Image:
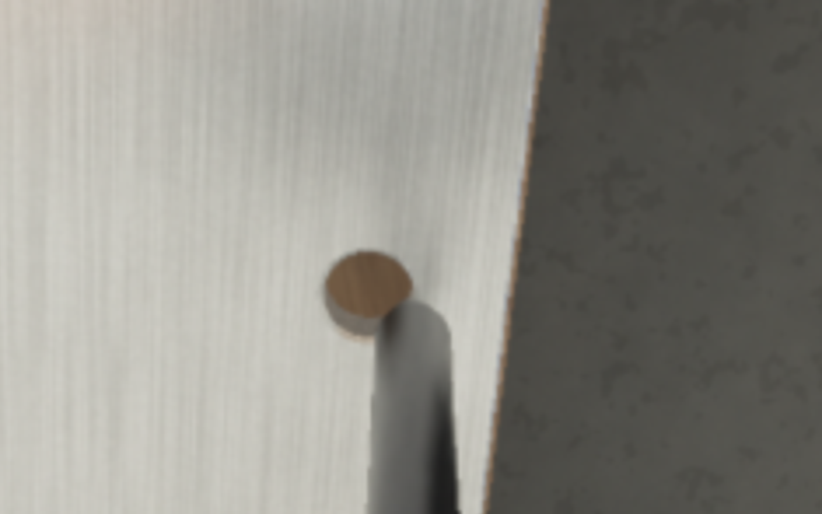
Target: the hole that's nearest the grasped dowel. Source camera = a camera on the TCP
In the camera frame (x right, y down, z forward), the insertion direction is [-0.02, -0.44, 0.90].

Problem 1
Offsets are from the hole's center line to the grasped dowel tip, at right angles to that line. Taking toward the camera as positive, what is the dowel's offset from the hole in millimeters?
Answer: -0.6 mm
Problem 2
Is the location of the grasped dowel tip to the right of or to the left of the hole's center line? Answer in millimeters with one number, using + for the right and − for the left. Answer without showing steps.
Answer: 4.2
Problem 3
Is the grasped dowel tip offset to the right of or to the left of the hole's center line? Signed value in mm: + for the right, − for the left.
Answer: 4.2
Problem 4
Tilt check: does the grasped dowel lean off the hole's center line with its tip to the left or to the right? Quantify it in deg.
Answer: 0 degrees
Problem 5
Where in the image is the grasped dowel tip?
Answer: (412, 321)
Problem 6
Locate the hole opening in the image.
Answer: (368, 296)
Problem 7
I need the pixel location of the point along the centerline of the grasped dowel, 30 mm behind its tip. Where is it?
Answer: (413, 469)
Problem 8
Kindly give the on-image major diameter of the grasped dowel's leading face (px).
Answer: 49 px
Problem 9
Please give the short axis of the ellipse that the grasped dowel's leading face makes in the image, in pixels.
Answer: 45 px
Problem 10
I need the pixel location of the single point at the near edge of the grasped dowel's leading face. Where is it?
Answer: (413, 298)
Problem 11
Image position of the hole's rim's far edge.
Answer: (368, 339)
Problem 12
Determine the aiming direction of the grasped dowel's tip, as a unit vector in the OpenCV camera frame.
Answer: [-0.02, -0.45, 0.89]
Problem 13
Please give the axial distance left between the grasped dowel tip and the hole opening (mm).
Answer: 4.4 mm
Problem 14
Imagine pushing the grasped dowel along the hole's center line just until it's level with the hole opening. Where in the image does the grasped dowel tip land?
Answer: (412, 304)
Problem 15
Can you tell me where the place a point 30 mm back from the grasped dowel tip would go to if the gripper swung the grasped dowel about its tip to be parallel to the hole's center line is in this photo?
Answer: (414, 466)
